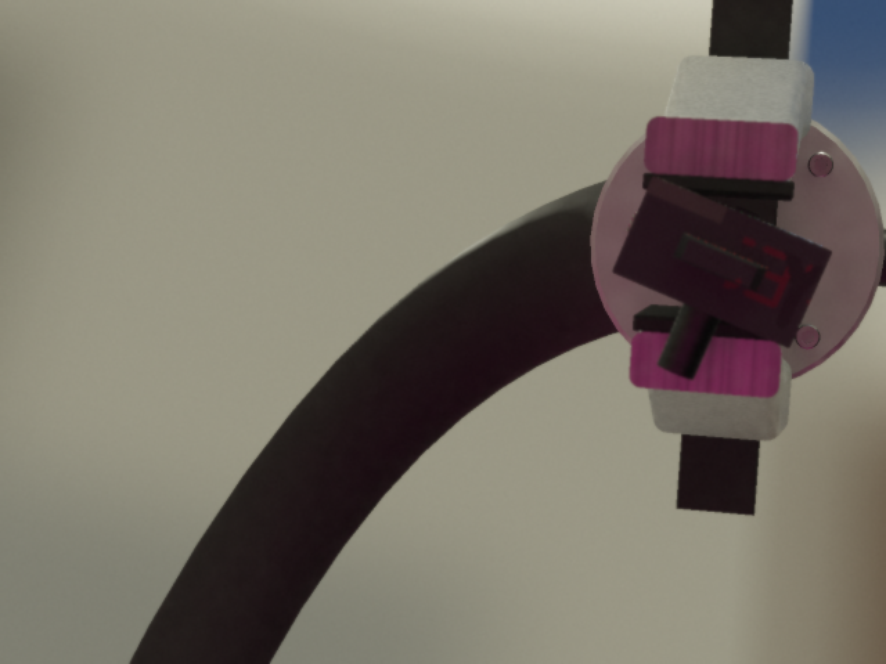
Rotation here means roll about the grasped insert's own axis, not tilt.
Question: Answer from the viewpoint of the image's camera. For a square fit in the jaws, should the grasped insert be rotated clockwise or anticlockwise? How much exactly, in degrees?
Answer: 19° anticlockwise
